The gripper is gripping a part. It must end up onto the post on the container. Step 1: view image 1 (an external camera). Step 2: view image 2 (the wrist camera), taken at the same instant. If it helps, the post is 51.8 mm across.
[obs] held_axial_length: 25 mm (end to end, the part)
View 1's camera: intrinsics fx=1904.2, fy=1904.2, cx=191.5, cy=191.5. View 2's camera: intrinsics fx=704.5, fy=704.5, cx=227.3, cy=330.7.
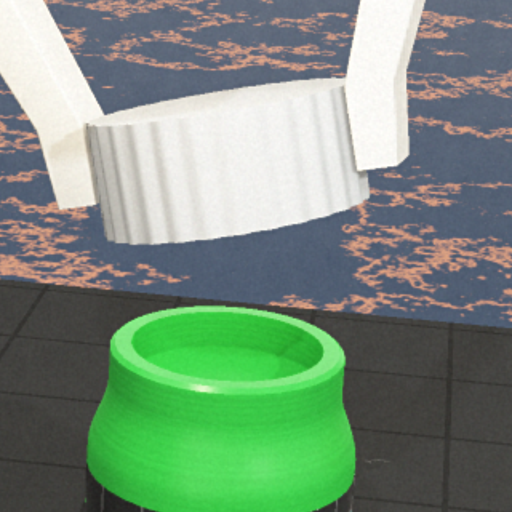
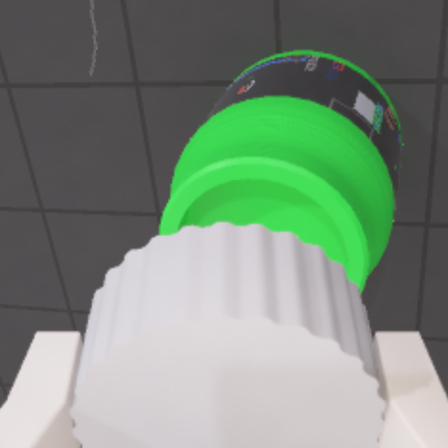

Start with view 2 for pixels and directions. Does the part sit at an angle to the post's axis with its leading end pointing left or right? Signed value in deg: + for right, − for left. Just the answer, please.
-15.3
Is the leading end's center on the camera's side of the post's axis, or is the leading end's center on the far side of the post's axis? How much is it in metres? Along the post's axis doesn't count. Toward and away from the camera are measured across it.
Far side, 0.0006 m
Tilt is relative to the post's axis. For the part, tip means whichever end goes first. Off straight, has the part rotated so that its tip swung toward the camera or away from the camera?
Toward the camera
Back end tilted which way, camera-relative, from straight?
Away from the camera.
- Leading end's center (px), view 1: (237, 215)
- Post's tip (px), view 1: (227, 344)
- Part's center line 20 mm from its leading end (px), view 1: (222, 124)
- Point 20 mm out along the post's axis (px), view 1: (232, 258)
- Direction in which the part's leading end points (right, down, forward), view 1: [0.16, 0.98, 0.12]
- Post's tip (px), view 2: (259, 259)
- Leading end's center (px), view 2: (228, 335)
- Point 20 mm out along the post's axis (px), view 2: (240, 307)
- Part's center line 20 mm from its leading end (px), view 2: (228, 409)
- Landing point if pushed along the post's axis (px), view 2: (258, 261)
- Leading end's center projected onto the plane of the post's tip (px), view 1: (229, 344)
